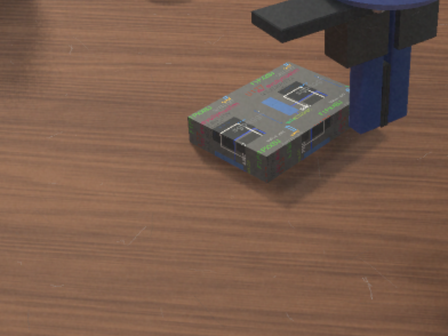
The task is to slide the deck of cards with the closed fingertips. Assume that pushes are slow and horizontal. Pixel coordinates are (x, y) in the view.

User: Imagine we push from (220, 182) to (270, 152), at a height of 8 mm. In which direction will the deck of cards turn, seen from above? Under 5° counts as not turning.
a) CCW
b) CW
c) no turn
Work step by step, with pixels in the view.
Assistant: In the view, it goes mostly right.
The center of mass is at (278, 117).
The push's line passes below the center of mass.
Pushing right, below the center of mass, turns it counterclockwise.
Answer: a
